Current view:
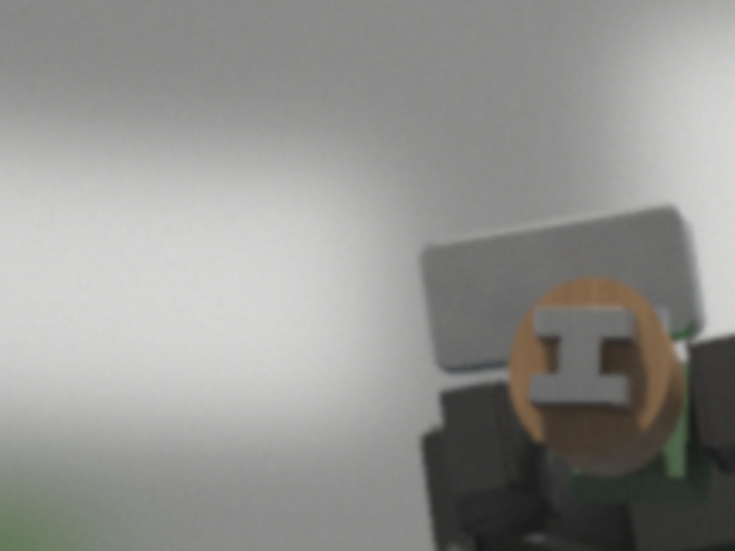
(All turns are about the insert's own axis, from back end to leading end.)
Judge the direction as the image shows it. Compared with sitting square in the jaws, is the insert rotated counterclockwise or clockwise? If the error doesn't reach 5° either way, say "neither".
clockwise

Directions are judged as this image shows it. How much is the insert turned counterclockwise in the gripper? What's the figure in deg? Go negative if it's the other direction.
-12

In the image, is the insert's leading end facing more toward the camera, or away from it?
toward

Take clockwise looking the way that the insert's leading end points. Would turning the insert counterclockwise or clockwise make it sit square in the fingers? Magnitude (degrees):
clockwise, 12°

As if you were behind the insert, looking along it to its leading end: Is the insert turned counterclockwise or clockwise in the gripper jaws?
counterclockwise
